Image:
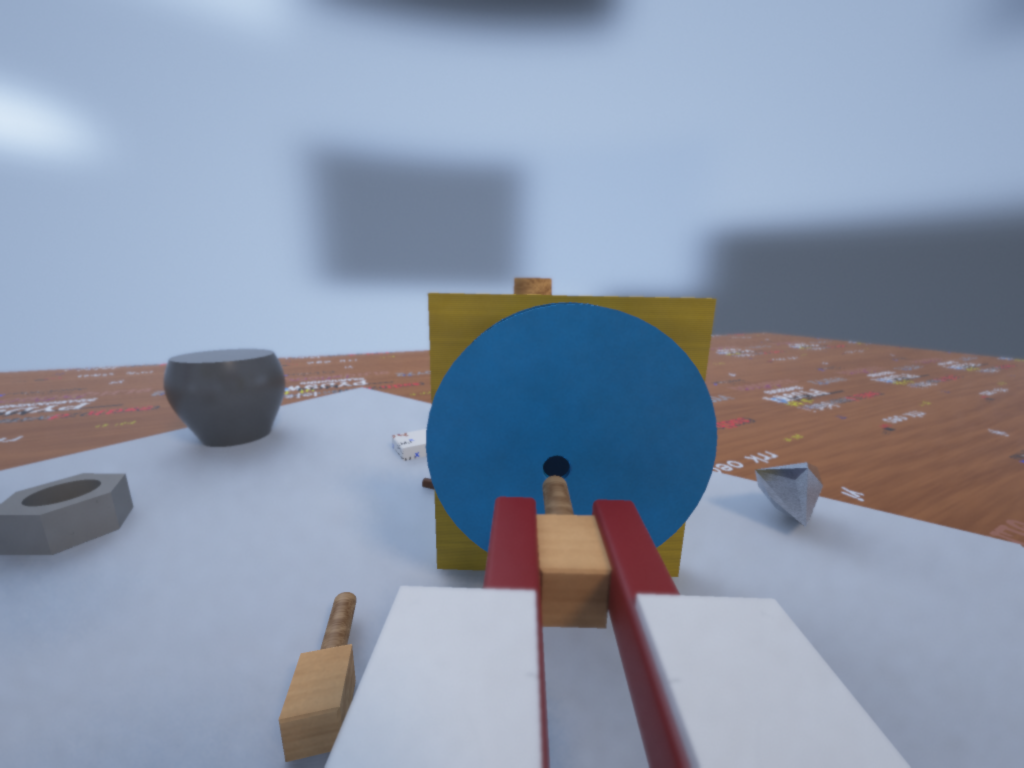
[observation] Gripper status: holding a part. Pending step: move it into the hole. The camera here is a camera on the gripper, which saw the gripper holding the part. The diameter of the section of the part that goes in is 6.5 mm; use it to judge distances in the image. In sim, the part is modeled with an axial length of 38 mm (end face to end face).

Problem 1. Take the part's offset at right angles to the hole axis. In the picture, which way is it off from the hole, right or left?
left

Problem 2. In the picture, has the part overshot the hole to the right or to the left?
It has overshot to the left.

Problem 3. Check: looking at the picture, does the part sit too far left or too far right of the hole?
Too far left

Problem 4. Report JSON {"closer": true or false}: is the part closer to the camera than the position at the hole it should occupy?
{"closer": true}
